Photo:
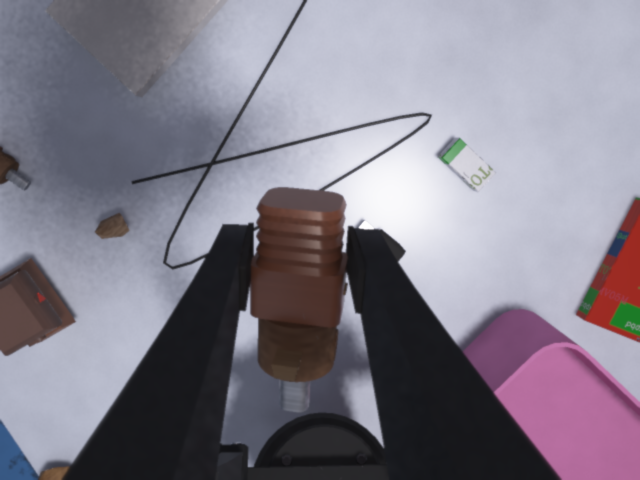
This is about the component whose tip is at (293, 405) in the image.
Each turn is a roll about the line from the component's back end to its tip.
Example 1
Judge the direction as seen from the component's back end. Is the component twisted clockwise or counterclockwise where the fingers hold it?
Clockwise
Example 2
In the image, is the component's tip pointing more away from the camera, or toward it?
Away
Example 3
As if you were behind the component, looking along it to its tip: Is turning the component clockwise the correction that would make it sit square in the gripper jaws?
No
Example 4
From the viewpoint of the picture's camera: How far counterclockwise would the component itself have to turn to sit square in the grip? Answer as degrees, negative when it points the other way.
11.1
